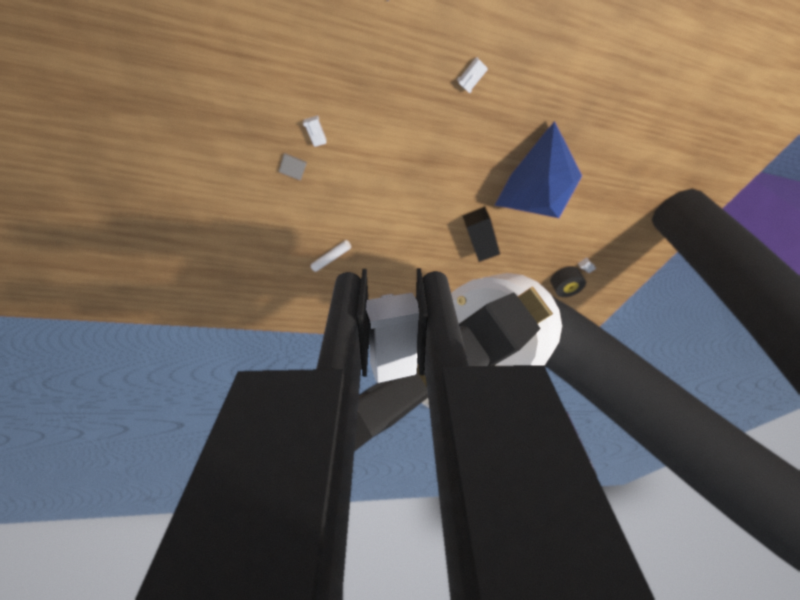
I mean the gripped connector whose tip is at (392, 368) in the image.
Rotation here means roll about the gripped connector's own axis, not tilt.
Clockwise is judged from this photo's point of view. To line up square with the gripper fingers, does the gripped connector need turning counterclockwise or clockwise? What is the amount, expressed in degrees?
15° clockwise

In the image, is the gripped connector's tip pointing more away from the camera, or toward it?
Away

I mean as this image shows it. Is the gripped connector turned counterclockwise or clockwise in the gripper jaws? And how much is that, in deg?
15° counterclockwise
